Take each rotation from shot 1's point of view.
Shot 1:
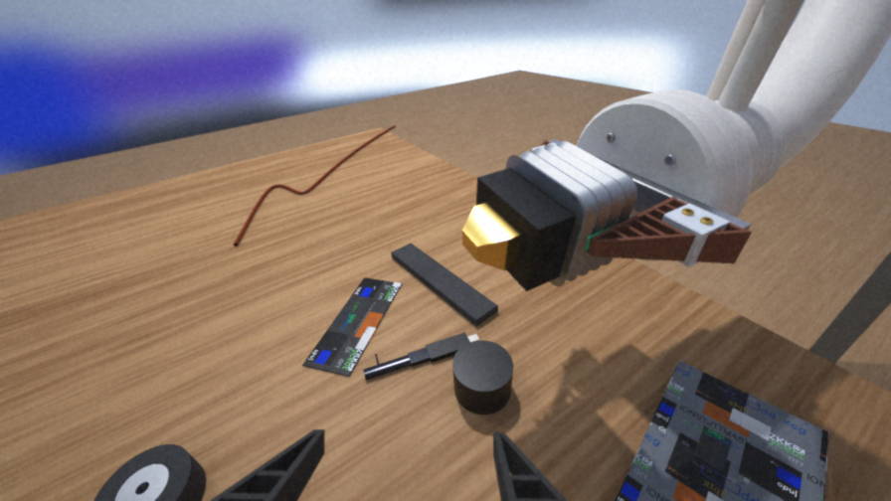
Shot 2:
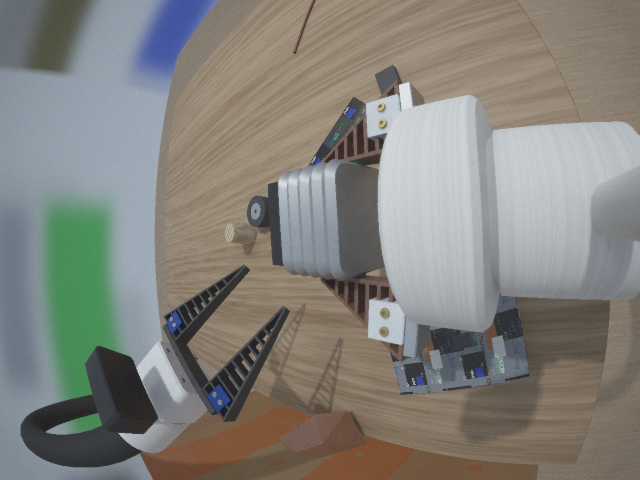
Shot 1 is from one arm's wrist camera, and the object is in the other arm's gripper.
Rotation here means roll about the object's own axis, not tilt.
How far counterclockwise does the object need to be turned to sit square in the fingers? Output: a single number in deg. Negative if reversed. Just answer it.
4.9
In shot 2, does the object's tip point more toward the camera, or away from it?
away
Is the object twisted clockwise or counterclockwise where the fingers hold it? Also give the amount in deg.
clockwise, 4.9°
